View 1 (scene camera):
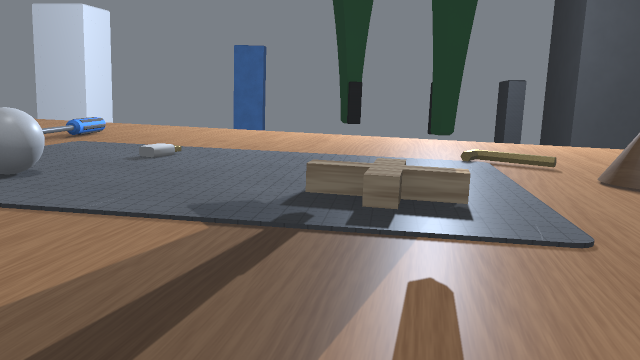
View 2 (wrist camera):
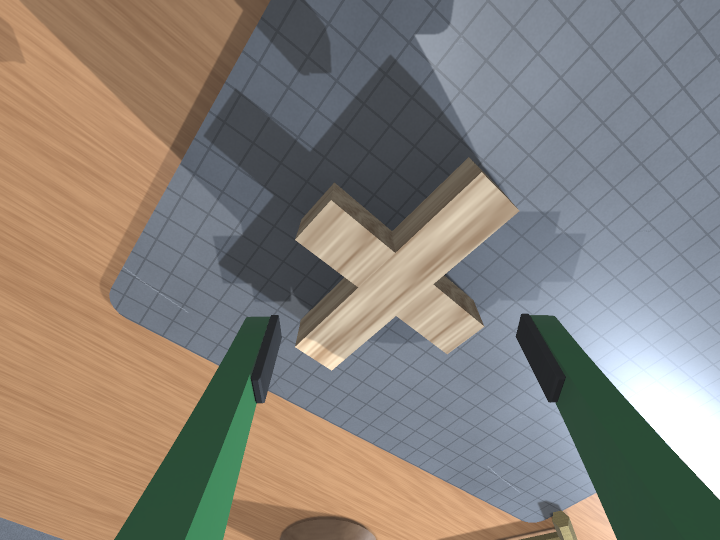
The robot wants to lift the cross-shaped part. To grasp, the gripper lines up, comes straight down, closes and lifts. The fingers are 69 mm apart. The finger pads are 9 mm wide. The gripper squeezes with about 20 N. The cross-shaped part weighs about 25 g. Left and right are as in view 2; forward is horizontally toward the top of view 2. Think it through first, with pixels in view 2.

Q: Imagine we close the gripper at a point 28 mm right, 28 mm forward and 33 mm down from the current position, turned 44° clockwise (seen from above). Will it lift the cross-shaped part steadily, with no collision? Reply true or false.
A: Open fingertips: (409, 117) and (543, 256)
Their height above the table: 4 mm
Way in: clear.
The fingers overlap it by 12 mm from their tips.
Width at the pads: 17 mm
Once gripped, the pads press on it head-on.
Weight: about 25 g
Center of mass: (394, 273), 40 mm horizontally from the middle of where it's gripped
The pads can hold that.
Answer: true
